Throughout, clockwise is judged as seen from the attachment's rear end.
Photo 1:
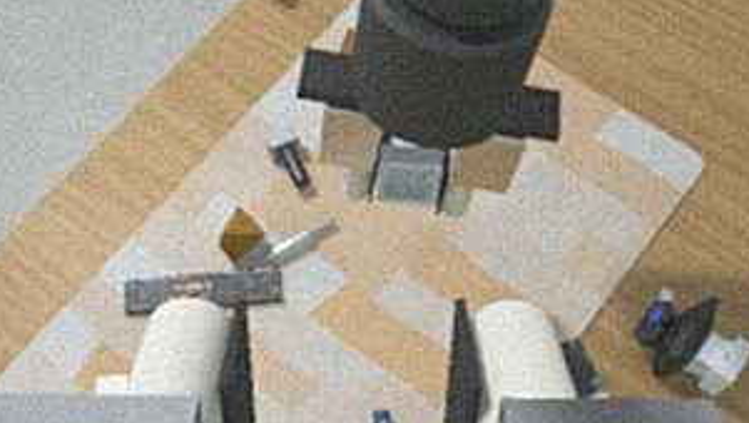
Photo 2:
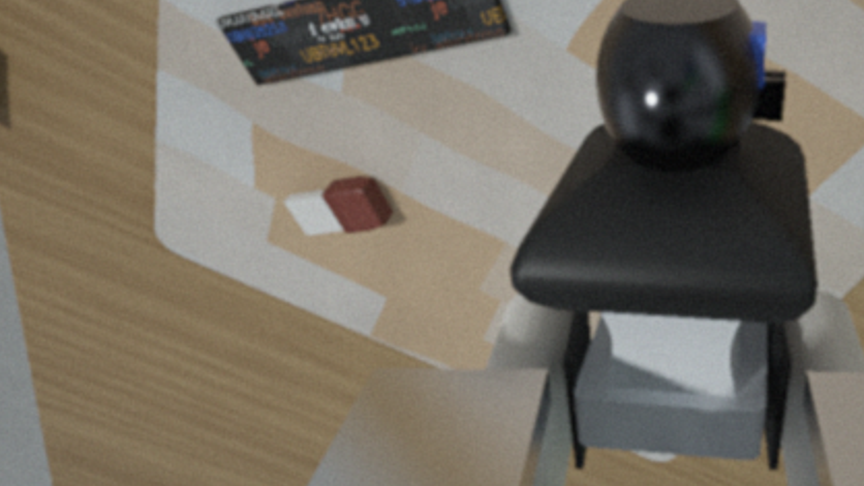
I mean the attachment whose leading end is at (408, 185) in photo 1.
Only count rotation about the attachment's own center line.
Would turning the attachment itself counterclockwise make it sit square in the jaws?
yes

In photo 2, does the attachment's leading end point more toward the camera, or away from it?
away

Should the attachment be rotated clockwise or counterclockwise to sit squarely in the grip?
counterclockwise
